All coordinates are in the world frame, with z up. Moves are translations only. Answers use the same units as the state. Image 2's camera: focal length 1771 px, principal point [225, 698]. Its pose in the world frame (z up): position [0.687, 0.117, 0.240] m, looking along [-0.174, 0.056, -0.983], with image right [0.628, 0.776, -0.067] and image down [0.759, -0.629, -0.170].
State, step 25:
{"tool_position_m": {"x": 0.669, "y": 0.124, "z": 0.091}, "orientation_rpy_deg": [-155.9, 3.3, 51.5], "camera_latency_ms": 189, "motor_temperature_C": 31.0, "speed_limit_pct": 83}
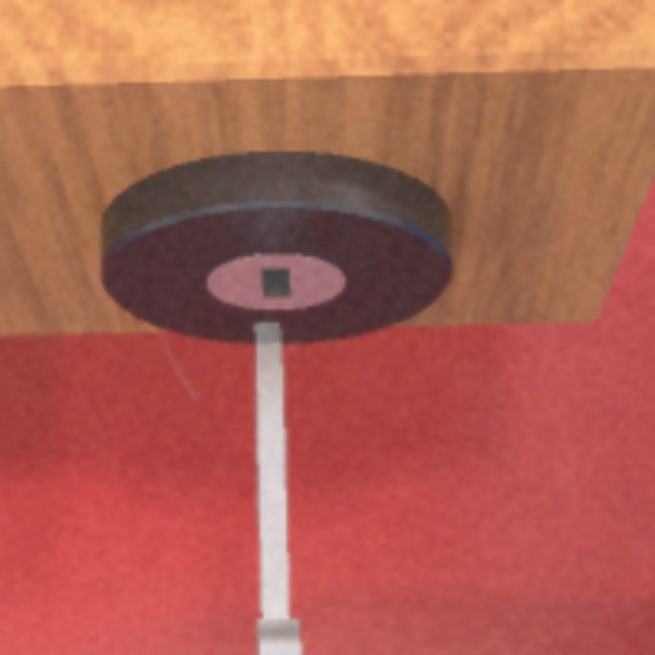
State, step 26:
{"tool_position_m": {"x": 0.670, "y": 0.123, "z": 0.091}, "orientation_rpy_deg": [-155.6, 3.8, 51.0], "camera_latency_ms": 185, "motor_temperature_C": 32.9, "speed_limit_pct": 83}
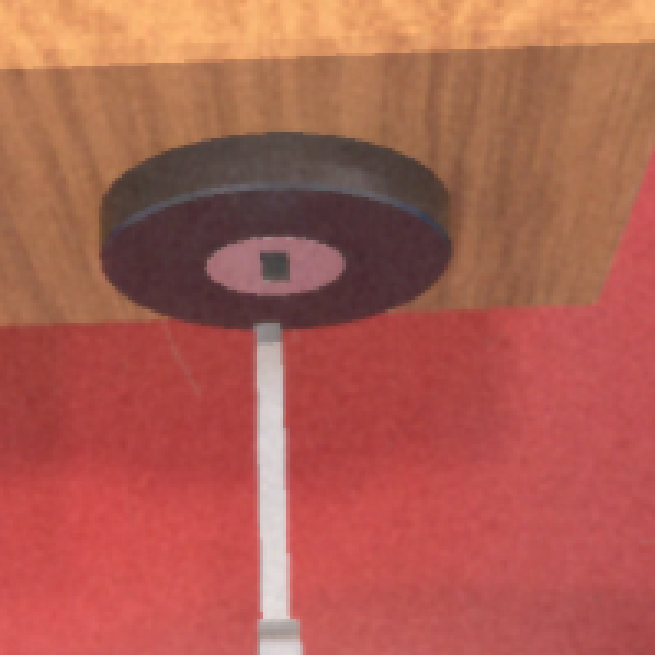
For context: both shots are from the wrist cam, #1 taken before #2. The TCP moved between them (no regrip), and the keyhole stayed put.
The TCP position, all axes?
{"x": 0.670, "y": 0.123, "z": 0.091}
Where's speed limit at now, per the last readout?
83%
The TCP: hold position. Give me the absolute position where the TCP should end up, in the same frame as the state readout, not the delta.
{"x": 0.670, "y": 0.123, "z": 0.091}
